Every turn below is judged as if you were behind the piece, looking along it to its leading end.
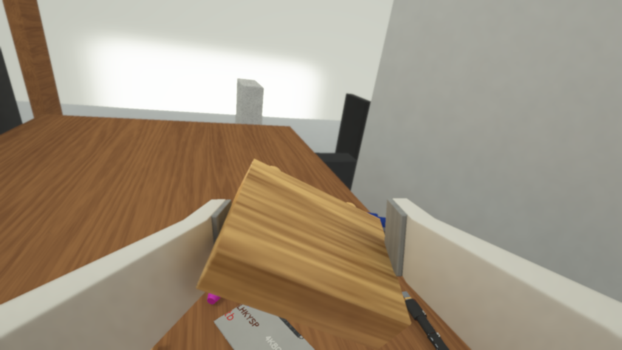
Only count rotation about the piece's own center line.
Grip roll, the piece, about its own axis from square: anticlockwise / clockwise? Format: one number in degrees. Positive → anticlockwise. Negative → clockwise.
-29
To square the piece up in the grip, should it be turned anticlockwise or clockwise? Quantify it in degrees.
Anticlockwise, 29°
